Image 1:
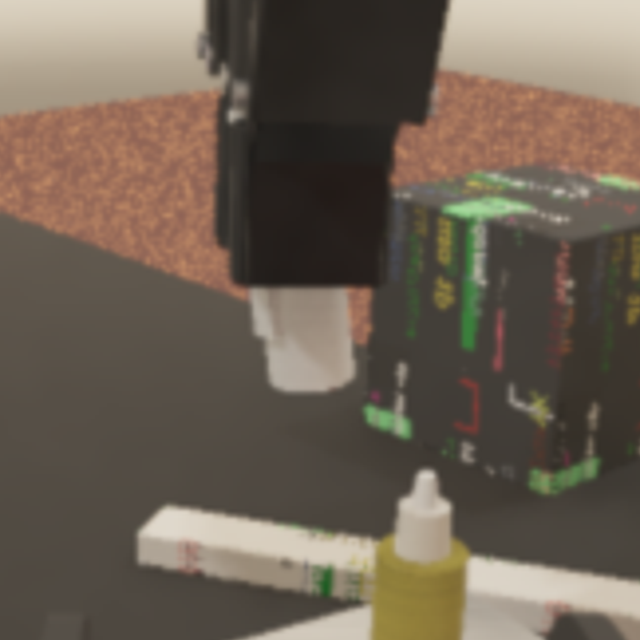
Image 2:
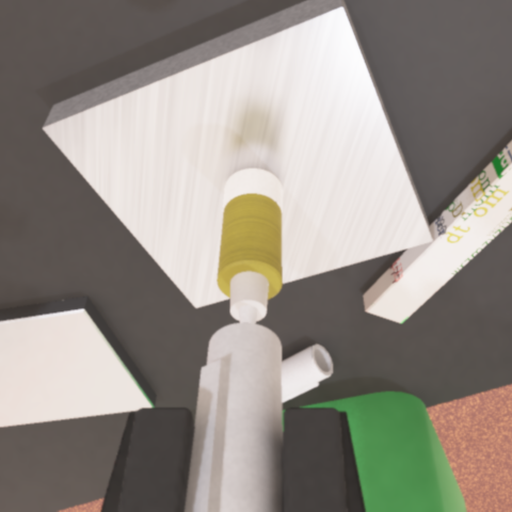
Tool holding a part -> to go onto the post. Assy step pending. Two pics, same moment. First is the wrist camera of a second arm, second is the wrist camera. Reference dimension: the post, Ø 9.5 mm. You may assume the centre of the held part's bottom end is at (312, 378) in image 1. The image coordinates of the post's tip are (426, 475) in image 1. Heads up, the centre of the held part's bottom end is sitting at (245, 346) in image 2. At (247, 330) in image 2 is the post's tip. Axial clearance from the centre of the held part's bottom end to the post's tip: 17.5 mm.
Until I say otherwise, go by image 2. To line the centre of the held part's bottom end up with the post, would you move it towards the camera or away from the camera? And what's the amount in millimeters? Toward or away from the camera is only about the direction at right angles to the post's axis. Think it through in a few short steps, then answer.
Image 2: leading end at (245, 346), post at (247, 330)
Image 1: leading end at (312, 378), post at (426, 475)
Let g be the gap along the axis, d the offset away from image 2's camera, and s the offset to the right in image 2
s ≈ -0.3 mm
In image 2 it looks 2.9 mm out along the axis: 0.82 g + 0.58 d = 2.9
In image 1 it looks -19.3 mm across the axis (right is positive): 0.98 d - 0.19 s = -19.3
Solving: g = 17.5 mm, d = -19.8 mm
Answer: Away, 19.8 mm

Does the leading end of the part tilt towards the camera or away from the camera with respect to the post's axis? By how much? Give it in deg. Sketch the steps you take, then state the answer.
Leading end at (245, 346)
20 mm back along its center line: (240, 444)
If it were straight, that would be at (240, 452)
The difference has a component of 6.9 px towards the camera
At about 2.87 px/mm, that's 6.9 / 2.87 = 2.4 mm
Its tail end leans asin(2.4 / 20) = 7° that way, so its leading end points away from the camera
Answer: Away, 7°

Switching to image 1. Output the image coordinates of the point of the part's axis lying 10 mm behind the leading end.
(306, 319)

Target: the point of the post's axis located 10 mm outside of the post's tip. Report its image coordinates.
(429, 419)

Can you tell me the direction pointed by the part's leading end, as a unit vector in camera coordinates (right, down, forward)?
[0.13, 0.91, 0.39]

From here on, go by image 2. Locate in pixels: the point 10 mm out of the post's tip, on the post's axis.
(245, 369)

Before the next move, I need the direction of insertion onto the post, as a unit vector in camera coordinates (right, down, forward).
[0.00, -0.67, 0.75]

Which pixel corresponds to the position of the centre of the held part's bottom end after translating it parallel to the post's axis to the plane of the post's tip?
(248, 275)

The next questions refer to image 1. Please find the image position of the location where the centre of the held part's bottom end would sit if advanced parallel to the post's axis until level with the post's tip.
(309, 477)

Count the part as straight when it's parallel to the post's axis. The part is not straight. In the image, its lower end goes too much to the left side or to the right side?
right

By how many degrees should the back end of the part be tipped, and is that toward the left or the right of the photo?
7°, toward the right.
